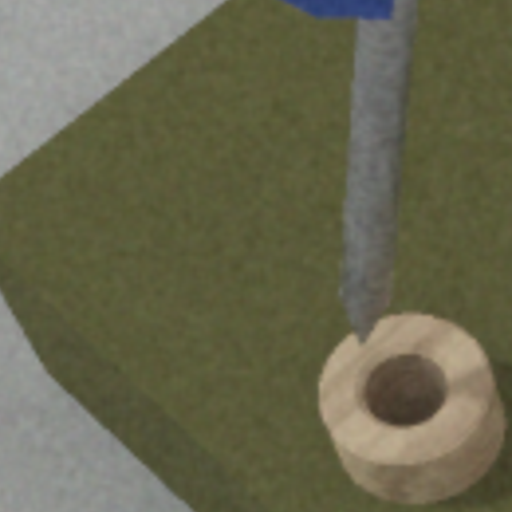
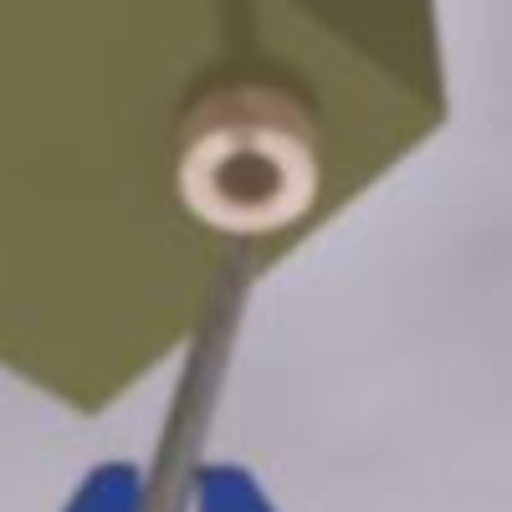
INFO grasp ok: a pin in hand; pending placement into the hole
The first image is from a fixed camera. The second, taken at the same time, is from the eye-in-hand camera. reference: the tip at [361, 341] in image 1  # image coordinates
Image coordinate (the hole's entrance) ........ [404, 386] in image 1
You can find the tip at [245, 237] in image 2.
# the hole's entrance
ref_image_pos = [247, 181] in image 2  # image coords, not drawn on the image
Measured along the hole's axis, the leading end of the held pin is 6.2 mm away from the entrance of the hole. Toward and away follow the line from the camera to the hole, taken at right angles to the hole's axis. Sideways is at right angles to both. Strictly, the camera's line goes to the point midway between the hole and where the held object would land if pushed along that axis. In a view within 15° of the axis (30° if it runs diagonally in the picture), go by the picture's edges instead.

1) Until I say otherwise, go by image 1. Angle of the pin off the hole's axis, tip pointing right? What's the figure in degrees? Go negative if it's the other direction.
-16
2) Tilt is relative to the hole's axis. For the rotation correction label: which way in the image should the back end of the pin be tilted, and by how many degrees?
Left, 16°
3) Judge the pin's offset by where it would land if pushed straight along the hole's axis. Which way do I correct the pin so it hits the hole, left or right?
right
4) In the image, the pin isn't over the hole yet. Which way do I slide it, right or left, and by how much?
Right, 1.9 mm
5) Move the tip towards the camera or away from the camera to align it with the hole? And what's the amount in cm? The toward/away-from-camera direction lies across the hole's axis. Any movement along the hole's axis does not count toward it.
Towards, 0.10 cm
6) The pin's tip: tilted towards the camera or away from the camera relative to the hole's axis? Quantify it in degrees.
Towards, 1°
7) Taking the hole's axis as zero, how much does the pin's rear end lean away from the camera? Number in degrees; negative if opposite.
1
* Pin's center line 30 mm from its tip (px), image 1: [383, 72]
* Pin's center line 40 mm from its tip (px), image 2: [177, 459]
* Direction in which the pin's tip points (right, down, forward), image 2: [0.17, -0.43, 0.89]
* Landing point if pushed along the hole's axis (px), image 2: [246, 197]
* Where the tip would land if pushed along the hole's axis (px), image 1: [377, 383]
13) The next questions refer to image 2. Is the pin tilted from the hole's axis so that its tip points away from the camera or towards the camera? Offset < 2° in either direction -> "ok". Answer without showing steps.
Away
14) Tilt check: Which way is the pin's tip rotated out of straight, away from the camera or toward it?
The tip is rotated 14° away from the camera.
